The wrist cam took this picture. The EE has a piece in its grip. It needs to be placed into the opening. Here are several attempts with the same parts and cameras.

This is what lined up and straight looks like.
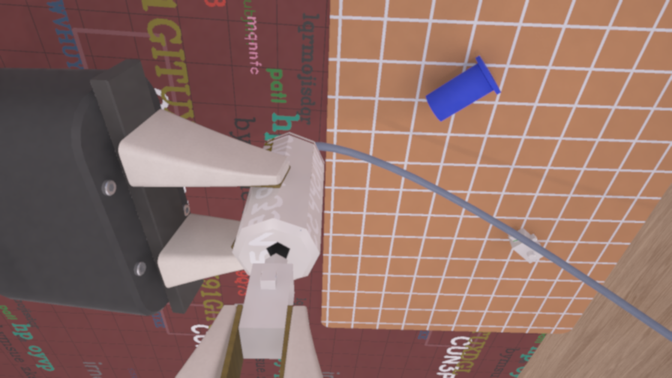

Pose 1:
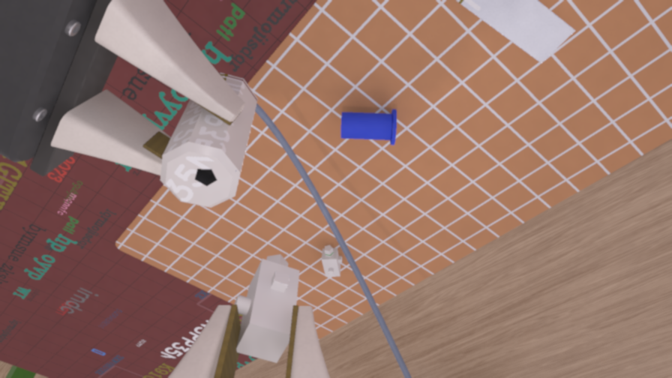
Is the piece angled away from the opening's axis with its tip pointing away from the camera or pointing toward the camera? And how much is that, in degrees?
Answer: Away, 2°
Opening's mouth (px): (205,176)
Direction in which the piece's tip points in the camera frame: [0.00, -0.56, 0.83]

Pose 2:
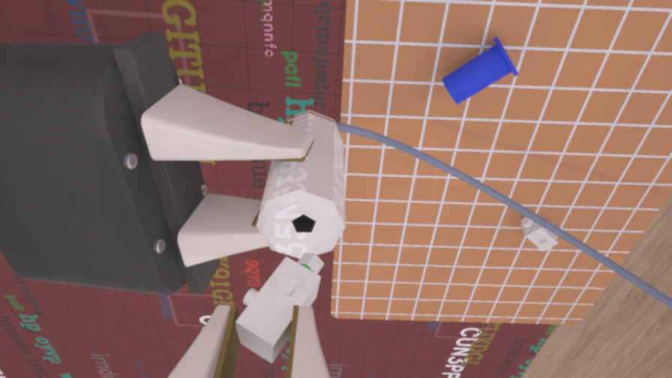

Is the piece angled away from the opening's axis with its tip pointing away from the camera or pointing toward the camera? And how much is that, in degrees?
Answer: Toward, 14°
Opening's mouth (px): (303,224)
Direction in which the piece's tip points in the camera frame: [0.48, -0.62, 0.62]

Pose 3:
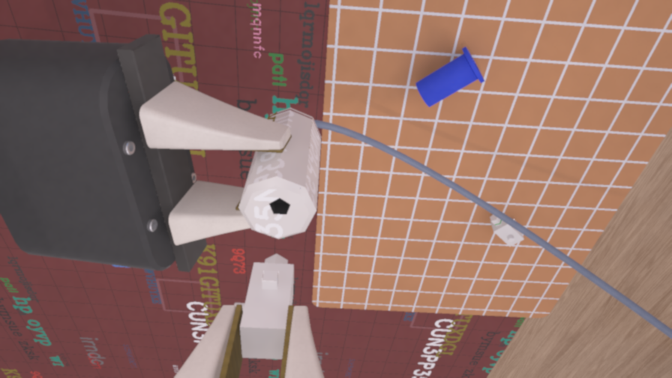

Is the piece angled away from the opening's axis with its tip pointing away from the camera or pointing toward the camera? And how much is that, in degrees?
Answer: 0°
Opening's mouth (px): (279,207)
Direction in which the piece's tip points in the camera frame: [0.00, -0.56, 0.83]
